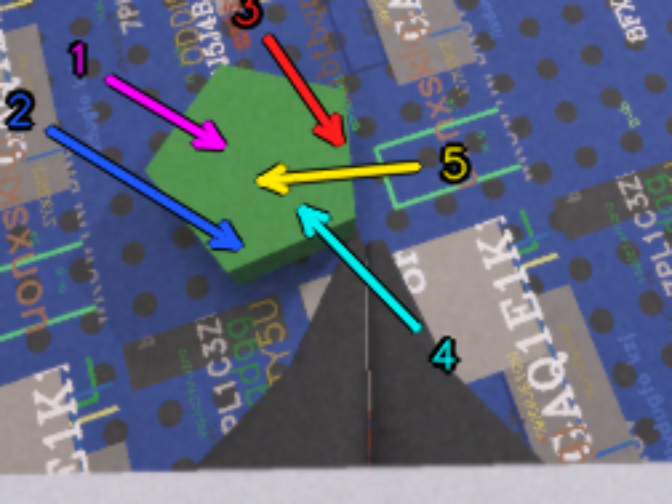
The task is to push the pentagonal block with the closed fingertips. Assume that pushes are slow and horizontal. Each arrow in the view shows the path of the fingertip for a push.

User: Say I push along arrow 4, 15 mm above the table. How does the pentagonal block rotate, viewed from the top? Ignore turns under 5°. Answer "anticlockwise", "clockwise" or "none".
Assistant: none
